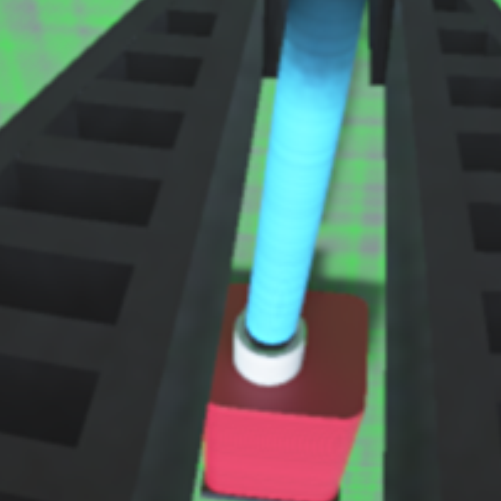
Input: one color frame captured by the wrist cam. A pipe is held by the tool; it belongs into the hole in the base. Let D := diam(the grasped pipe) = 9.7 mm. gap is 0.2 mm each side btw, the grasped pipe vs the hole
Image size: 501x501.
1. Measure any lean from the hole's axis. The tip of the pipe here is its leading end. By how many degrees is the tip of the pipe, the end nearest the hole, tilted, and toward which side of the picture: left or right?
2.3° to the left

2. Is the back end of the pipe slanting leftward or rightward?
It slants rightward.
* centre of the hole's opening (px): (270, 329)
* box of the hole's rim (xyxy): [245, 309, 295, 350]
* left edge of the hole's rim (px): (245, 327)

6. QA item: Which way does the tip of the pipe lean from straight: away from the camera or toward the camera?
The tip leans 2.2° away from the camera.

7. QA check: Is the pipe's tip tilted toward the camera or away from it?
The tip is tilted 2.2° away from the camera.
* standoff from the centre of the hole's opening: 8 mm
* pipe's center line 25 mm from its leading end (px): (284, 250)
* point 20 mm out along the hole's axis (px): (275, 274)
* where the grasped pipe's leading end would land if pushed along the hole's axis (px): (269, 342)
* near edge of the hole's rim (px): (268, 350)
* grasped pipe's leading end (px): (271, 321)

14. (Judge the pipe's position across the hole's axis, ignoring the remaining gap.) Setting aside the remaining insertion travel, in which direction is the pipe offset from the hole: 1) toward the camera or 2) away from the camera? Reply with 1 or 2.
1

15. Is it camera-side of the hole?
Yes.
